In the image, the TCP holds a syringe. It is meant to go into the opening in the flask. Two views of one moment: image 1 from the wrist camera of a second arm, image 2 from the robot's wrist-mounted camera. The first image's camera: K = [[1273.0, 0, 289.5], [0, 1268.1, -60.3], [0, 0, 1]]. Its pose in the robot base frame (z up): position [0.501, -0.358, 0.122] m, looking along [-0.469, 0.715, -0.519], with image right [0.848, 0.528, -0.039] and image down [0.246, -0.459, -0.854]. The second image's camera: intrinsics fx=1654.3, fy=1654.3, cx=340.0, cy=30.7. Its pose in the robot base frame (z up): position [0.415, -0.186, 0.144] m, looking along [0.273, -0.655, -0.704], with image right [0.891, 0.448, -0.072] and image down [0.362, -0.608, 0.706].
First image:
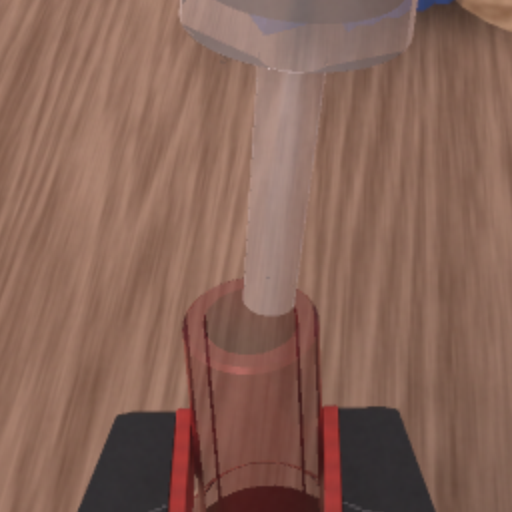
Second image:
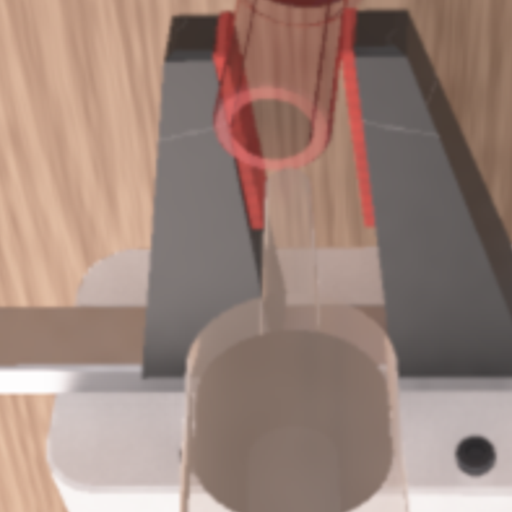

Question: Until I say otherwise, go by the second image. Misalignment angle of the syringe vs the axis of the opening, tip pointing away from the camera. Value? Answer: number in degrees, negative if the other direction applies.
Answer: 7

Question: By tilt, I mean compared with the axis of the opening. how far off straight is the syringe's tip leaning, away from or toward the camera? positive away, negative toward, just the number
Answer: +7°

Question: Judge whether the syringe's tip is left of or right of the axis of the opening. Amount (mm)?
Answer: right, 2 mm

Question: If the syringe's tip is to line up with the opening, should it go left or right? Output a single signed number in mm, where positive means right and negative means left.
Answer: -2

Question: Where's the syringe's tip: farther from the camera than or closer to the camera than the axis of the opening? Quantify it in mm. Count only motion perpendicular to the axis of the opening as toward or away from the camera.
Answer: farther, 2 mm

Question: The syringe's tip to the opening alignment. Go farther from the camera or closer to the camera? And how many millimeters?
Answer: closer, 2 mm
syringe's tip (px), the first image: (268, 300)
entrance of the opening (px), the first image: (250, 320)
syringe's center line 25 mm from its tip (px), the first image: (296, 16)
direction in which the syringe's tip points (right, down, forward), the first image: [-0.09, 0.94, 0.34]
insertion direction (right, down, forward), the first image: [0.04, 0.90, 0.43]
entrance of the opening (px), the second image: (271, 129)
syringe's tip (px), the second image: (288, 185)
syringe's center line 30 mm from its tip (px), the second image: (292, 421)
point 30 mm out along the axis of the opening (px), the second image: (231, 378)
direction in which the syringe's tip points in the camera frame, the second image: [-0.04, -0.55, 0.84]
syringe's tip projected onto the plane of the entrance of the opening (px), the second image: (293, 151)
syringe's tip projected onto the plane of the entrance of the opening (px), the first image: (271, 344)

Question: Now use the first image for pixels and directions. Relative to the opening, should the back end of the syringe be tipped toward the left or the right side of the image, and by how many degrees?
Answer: Toward the left side, 7 degrees

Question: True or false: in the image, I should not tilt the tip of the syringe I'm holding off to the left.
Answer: True
